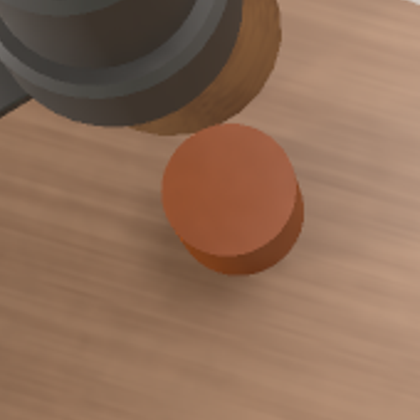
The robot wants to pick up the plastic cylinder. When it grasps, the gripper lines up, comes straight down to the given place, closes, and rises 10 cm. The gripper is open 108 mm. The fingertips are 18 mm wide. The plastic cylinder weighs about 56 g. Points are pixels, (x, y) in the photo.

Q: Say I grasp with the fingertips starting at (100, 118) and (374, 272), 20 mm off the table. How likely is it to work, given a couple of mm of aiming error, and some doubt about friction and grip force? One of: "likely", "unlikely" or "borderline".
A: likely
